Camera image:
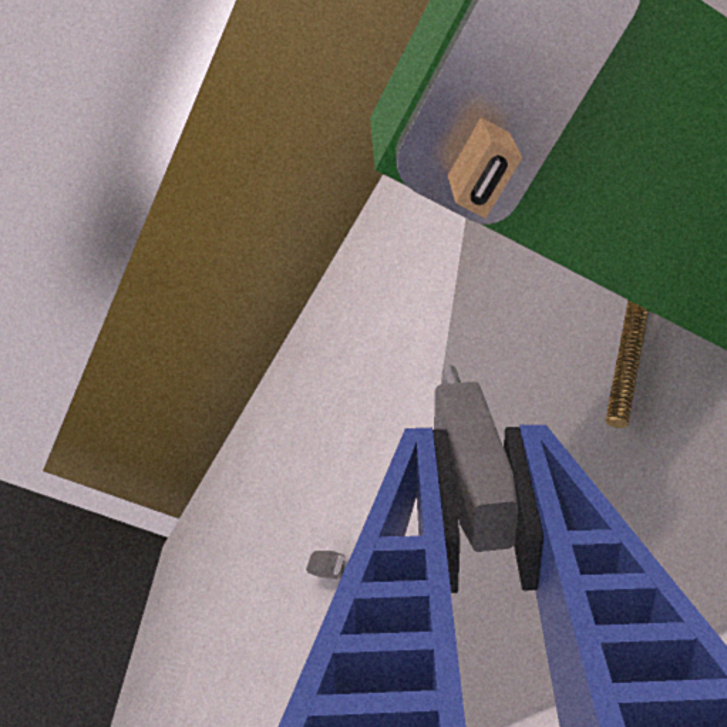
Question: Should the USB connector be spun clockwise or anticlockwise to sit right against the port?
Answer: clockwise
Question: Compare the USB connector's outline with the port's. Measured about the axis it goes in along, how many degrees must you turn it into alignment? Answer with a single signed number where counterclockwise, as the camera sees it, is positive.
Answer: -29 degrees
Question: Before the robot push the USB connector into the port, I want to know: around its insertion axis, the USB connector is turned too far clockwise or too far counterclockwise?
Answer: Too far counterclockwise
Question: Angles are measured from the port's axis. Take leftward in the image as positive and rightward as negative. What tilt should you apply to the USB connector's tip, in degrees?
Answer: -4°
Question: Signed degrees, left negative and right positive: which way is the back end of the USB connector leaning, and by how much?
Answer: +4°
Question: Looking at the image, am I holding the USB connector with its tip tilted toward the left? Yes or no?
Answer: Yes
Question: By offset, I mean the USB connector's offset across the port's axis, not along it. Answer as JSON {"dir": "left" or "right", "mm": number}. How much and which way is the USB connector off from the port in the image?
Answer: {"dir": "left", "mm": 15.2}
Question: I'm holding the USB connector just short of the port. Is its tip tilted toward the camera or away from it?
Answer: Toward the camera.
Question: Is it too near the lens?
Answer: No
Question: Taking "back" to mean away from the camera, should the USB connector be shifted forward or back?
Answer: forward
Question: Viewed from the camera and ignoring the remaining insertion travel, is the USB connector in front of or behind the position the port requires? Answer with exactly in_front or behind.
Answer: behind
